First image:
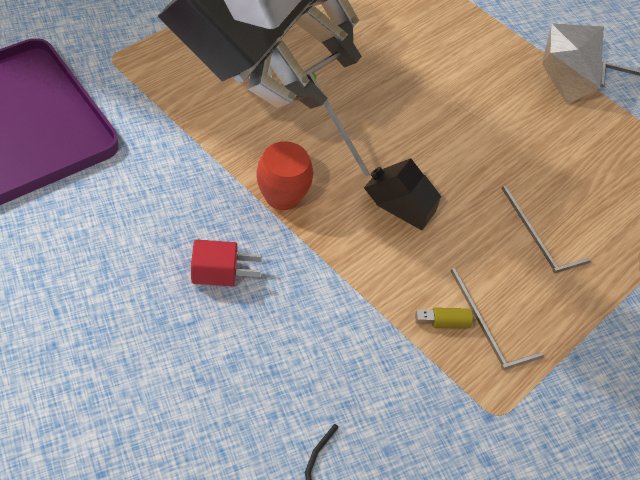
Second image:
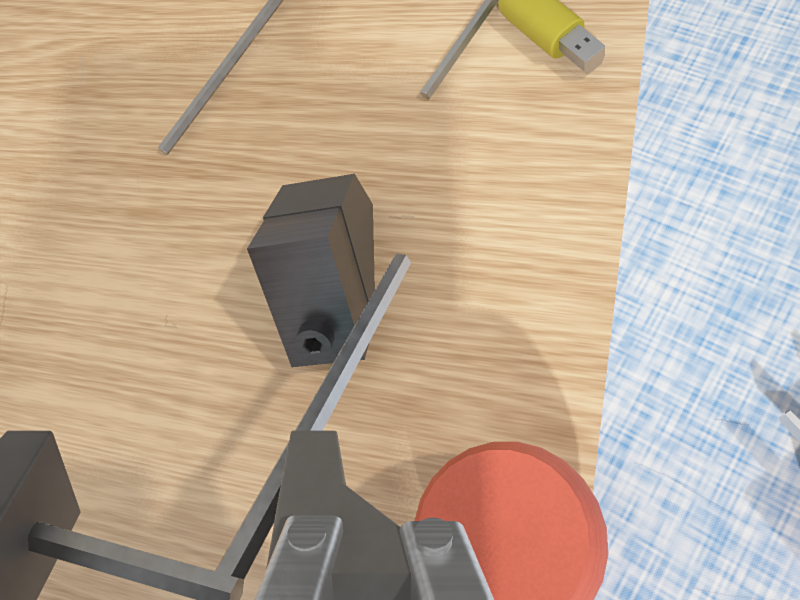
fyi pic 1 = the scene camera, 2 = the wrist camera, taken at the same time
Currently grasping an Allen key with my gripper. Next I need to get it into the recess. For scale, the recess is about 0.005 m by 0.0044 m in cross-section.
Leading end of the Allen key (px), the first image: [367, 175]
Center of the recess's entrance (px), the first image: [375, 170]
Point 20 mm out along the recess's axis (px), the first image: [359, 150]
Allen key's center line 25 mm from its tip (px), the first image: [350, 144]
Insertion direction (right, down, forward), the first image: [0.61, 0.74, 0.28]
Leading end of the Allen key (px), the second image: [401, 260]
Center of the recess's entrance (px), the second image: [312, 345]
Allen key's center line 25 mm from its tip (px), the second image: [365, 327]
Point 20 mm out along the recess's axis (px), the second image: [294, 395]
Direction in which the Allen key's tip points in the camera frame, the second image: [0.29, -0.56, 0.78]
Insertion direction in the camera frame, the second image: [0.11, -0.55, 0.83]
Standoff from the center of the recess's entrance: 13 mm
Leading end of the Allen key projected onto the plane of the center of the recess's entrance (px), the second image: [407, 234]
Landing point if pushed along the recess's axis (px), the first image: [378, 188]

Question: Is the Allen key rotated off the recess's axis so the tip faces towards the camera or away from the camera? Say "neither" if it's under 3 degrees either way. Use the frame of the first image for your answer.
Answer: Towards

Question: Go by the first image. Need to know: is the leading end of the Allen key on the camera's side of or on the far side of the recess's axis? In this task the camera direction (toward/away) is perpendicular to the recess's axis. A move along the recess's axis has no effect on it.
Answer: Camera's side

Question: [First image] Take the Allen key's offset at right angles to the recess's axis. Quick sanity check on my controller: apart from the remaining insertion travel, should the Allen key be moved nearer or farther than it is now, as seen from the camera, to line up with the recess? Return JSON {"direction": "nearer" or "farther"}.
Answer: {"direction": "farther"}

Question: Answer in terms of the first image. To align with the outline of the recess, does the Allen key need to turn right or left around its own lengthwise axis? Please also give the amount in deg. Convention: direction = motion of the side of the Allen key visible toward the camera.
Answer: 12.4 degrees right
